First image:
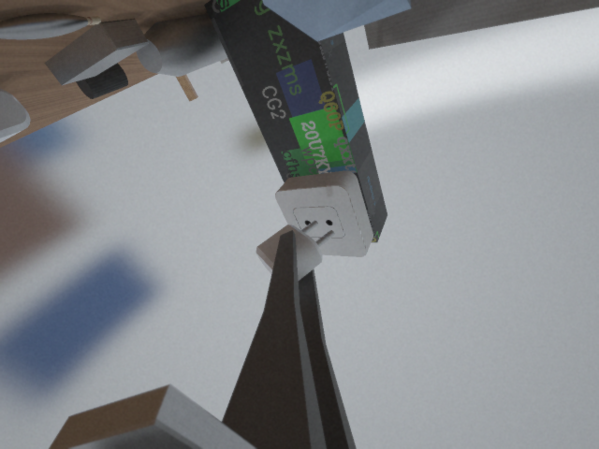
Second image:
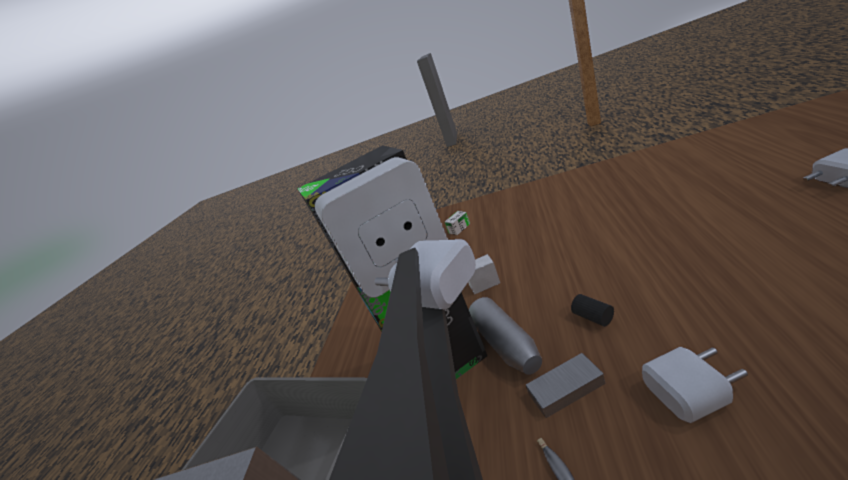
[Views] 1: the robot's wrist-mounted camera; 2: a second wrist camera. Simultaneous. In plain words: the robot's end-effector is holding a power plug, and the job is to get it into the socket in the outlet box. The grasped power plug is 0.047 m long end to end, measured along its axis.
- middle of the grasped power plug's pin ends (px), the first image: x=324, y=226
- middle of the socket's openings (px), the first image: x=318, y=222
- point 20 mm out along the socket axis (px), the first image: x=307, y=240
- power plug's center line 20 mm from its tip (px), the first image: x=301, y=244
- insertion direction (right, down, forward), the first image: [0.43, -0.63, 0.65]
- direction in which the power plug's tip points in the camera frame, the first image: [0.78, -0.57, 0.26]
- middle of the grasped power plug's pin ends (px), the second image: x=387, y=270
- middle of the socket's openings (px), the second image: x=394, y=233
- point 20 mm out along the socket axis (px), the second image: x=407, y=244
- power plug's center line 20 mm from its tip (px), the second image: x=415, y=271
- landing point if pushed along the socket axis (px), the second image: x=377, y=260
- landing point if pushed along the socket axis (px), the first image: x=333, y=212
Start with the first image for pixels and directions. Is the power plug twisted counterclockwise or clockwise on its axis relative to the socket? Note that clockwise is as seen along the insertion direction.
clockwise
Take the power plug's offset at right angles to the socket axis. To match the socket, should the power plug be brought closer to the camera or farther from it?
Farther
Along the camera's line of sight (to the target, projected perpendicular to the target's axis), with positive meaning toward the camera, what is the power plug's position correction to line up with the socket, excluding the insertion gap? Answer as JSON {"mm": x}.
{"mm": -17.7}
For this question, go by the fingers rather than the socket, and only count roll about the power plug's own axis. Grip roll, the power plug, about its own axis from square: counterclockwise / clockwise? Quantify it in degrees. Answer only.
clockwise, 8 degrees
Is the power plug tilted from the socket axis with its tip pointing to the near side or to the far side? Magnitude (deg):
near side, 23 degrees
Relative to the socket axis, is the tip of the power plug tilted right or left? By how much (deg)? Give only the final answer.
right, 21 degrees
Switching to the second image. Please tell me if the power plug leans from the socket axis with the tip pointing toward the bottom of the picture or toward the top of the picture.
down
